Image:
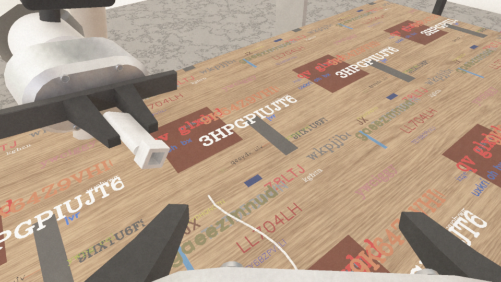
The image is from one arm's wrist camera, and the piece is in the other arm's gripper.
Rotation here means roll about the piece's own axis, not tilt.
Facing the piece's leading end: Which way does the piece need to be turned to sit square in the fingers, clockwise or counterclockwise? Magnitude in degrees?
25° counterclockwise
